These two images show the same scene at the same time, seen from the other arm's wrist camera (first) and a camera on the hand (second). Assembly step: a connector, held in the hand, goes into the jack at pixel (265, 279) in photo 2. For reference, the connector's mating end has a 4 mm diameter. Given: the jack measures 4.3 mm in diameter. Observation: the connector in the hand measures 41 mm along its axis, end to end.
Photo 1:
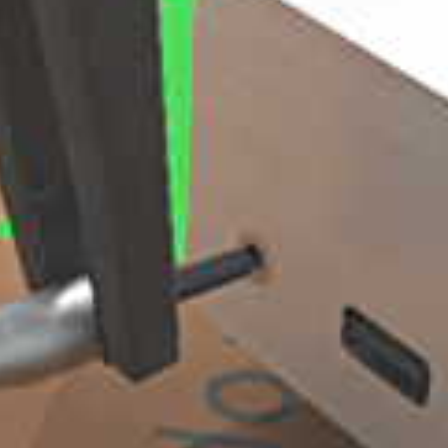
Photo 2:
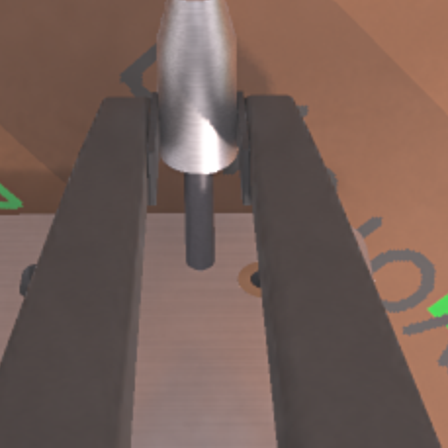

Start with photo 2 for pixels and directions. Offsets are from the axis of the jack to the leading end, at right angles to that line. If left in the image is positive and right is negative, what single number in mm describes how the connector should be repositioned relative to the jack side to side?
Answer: -9 mm

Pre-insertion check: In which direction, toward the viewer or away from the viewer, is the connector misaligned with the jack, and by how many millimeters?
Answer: Toward the viewer, 8 mm
